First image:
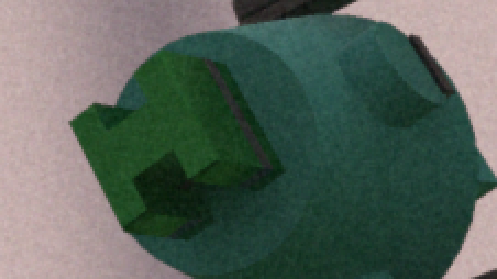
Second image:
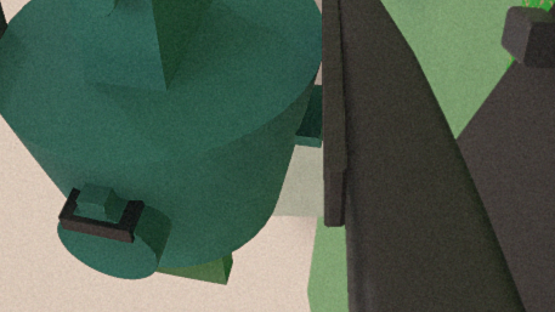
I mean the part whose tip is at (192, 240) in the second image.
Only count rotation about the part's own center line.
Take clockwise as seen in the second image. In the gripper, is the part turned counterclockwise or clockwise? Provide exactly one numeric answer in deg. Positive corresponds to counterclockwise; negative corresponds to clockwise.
-9
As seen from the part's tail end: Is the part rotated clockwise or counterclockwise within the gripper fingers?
Clockwise
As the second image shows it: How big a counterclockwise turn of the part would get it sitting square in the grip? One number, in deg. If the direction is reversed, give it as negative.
9
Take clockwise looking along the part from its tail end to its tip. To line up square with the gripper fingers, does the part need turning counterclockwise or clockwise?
Counterclockwise
